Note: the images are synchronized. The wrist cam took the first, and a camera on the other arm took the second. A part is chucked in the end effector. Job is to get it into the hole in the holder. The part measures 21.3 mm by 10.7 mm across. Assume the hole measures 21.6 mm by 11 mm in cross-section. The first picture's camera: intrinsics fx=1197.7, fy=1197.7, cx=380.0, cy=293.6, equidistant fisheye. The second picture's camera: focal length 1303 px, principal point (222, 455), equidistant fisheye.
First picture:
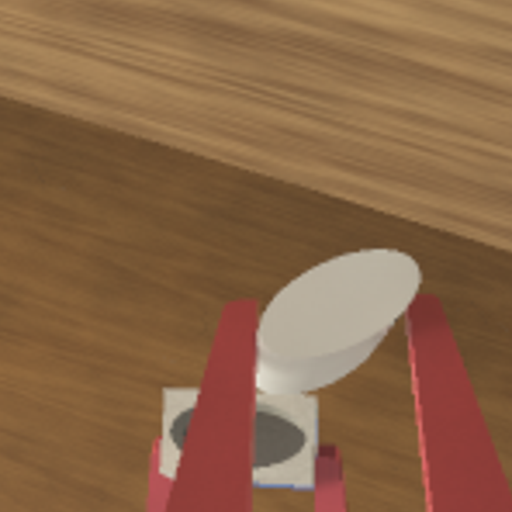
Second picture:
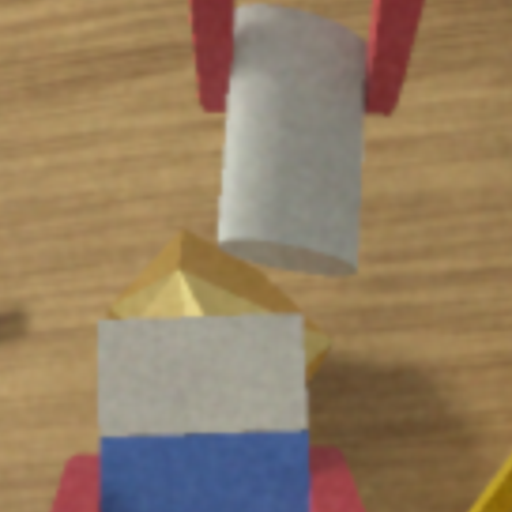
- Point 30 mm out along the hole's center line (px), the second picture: (193, 105)
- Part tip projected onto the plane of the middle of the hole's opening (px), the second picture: (293, 349)
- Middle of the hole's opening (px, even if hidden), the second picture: (200, 330)
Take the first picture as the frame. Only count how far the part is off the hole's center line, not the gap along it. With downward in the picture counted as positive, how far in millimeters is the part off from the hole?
-11 mm
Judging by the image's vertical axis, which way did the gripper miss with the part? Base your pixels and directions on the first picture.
Up
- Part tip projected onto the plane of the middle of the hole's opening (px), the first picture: (318, 364)
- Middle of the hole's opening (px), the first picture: (237, 434)
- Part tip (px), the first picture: (316, 350)
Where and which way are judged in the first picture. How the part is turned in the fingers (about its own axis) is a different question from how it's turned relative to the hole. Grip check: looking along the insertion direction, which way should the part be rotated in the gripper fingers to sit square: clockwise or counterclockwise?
Clockwise
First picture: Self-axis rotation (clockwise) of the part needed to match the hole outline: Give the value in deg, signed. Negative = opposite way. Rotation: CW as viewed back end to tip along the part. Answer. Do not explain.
30
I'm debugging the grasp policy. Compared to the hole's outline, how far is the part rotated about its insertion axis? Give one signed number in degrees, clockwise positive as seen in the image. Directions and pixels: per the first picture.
-30°
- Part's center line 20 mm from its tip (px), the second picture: (297, 121)
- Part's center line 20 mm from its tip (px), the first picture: (329, 325)
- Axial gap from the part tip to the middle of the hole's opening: 12 mm
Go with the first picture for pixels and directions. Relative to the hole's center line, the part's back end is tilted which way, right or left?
Right
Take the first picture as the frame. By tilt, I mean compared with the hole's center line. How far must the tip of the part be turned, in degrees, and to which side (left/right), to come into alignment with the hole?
6 degrees, right
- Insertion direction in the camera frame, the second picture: [0.03, 0.99, -0.15]
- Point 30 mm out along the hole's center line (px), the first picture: (218, 410)
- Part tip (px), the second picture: (289, 258)
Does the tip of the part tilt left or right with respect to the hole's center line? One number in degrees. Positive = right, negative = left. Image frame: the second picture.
-6
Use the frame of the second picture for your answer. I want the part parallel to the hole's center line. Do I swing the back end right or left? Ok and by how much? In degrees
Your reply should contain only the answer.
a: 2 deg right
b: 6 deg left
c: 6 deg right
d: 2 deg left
b
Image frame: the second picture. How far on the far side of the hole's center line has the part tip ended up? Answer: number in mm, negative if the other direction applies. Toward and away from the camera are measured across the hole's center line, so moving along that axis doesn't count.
12
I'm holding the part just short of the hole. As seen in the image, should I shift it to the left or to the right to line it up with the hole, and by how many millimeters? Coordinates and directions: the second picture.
To the left, 12 mm
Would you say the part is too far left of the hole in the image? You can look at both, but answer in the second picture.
No
